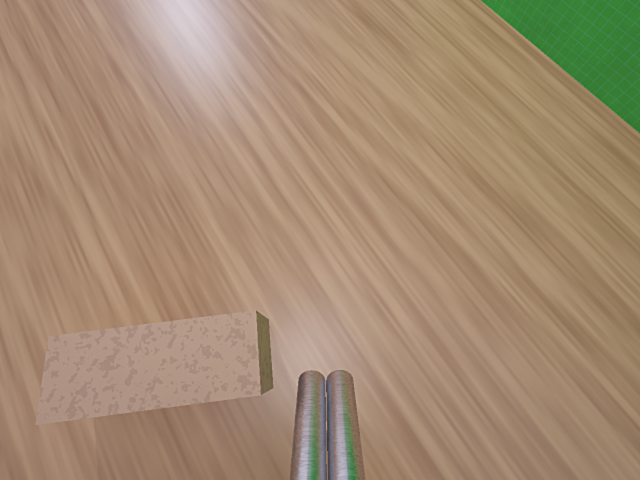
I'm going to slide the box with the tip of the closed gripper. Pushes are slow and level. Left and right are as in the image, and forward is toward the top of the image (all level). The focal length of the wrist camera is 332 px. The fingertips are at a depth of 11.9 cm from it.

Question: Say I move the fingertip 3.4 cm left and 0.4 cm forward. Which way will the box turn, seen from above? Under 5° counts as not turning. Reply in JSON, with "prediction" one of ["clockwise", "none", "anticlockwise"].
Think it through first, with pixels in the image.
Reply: The push goes from [325, 382] to [230, 372].
In the image, it goes mostly left.
The center of mass is at [169, 364]. Projected to the push's height, it's at [159, 364].
The push's line passes through the center of mass.
Pushing left, through the center of mass, slides it with almost no turn.
Answer: {"prediction": "none"}

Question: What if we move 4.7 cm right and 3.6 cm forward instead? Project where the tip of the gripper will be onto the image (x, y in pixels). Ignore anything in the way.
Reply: [443, 282]

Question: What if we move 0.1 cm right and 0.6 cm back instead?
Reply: [328, 402]

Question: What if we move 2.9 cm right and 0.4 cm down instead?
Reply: [404, 382]
